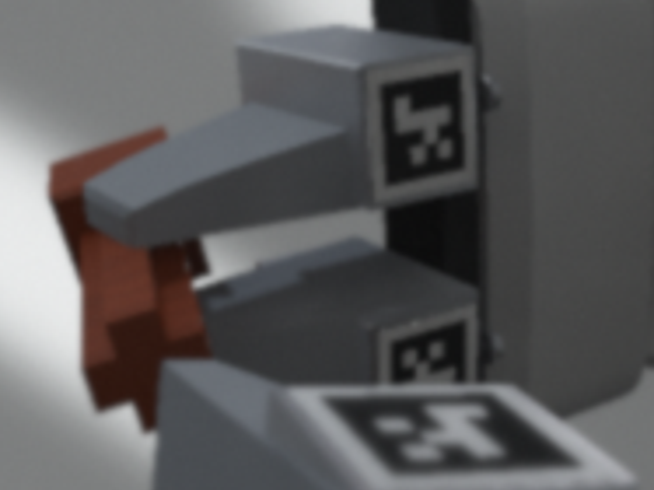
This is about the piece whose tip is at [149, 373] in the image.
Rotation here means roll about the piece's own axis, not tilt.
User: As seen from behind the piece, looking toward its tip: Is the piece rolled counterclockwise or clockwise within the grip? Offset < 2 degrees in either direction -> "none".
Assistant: clockwise
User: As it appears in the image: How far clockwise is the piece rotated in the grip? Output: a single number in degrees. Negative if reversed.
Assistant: -12
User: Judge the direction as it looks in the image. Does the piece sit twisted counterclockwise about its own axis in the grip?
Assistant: yes
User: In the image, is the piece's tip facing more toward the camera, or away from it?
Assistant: toward
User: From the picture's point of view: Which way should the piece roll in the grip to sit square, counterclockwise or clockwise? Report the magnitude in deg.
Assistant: 12 degrees clockwise
